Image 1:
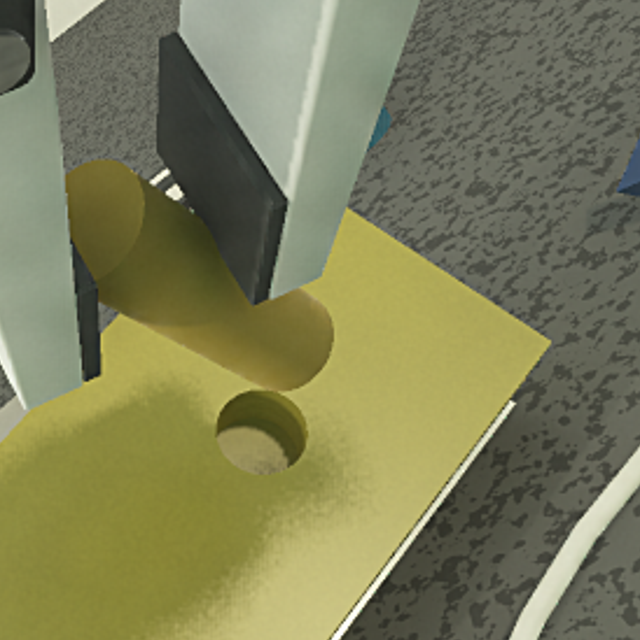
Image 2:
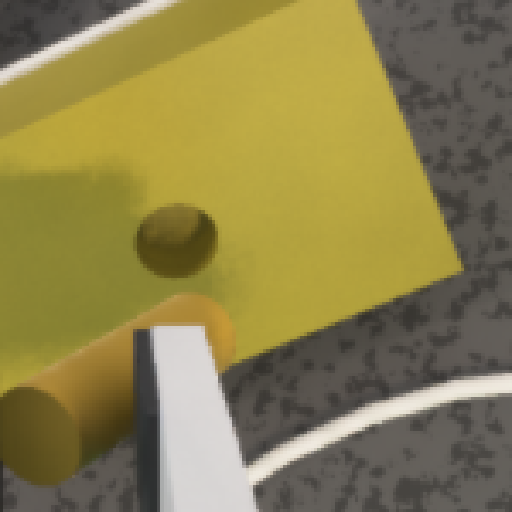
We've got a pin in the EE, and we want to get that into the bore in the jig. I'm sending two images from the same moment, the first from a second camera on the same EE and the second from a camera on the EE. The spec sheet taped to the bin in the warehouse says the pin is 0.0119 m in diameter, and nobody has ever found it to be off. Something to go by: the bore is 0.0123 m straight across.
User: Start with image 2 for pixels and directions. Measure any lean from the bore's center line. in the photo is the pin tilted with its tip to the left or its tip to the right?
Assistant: right

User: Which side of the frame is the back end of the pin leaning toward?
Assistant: Left

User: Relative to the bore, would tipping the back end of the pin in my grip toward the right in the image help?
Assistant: Yes

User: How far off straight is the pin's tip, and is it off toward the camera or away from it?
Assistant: 17°, away from the camera
